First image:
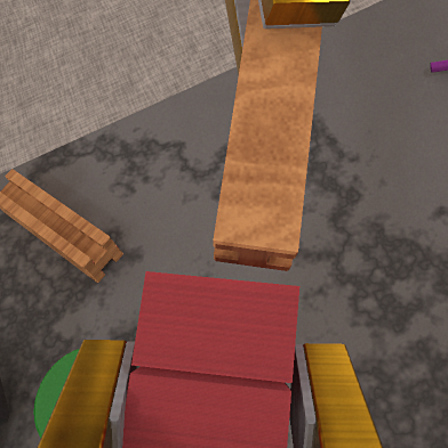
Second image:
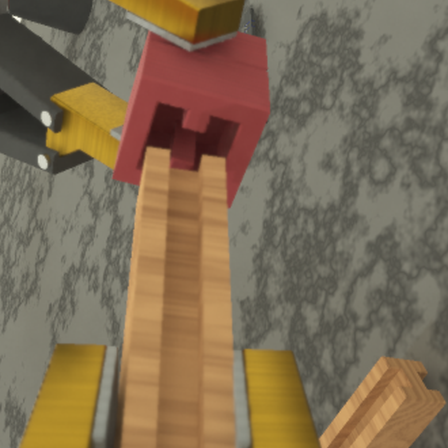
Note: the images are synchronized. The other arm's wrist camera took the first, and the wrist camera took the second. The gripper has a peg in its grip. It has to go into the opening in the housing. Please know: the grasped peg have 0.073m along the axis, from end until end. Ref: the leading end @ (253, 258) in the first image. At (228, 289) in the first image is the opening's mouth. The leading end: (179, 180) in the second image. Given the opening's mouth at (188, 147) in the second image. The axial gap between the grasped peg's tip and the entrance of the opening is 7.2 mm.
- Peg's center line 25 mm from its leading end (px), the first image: (266, 153)
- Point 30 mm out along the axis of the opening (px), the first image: (243, 158)
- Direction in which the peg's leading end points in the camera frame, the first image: [-0.13, 0.93, -0.34]
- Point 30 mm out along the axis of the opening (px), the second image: (180, 234)
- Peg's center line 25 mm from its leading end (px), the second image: (177, 260)
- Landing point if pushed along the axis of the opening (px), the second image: (181, 161)
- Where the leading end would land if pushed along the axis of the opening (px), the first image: (249, 291)
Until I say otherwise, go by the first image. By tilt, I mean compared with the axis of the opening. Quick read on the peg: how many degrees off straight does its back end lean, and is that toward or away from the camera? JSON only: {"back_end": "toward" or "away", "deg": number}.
{"back_end": "away", "deg": 3}
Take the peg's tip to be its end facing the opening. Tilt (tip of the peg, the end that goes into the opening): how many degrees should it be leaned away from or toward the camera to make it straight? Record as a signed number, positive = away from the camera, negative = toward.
3°
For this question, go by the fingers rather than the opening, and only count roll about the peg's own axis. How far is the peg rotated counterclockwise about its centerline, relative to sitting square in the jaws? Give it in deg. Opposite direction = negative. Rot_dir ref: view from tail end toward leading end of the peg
-8
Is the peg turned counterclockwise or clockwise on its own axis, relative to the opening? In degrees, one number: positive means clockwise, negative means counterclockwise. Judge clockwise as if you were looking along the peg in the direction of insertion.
-6
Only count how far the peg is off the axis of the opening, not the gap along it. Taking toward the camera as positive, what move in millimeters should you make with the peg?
-0.7 mm
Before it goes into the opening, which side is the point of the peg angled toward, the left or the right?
It's angled toward the left.
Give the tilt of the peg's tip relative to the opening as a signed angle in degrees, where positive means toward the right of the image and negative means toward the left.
-2°
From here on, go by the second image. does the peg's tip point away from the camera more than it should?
no
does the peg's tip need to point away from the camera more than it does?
yes
